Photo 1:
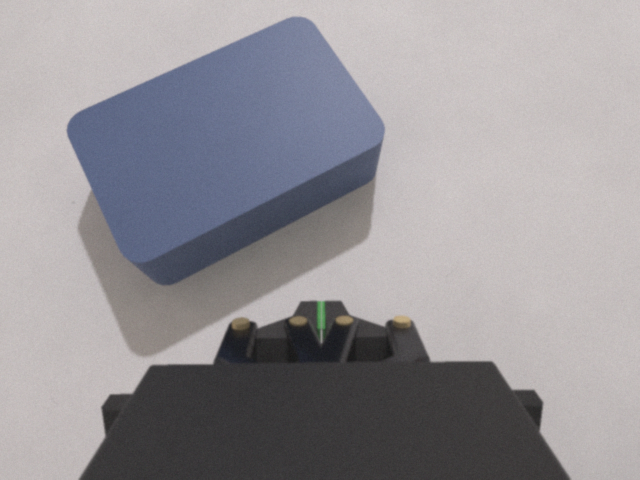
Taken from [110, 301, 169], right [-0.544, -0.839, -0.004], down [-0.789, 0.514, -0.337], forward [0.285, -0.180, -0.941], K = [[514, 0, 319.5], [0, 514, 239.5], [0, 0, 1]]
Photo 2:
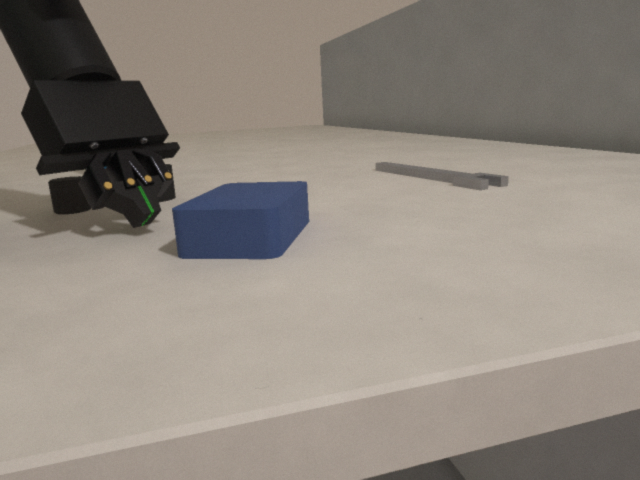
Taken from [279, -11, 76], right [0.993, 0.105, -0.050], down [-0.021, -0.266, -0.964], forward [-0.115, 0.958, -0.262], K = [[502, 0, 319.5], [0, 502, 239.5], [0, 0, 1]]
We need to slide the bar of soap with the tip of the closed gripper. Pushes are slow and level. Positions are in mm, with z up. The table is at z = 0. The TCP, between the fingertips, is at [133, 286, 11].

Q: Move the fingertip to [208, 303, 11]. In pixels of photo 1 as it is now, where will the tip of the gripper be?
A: [162, 173]

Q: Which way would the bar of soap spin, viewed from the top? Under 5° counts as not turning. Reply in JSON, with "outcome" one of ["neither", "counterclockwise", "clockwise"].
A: {"outcome": "clockwise"}

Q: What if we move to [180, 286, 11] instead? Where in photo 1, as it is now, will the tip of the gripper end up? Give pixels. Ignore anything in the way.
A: [244, 210]

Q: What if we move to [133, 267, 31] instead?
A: [381, 276]

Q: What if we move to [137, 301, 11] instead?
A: [273, 345]
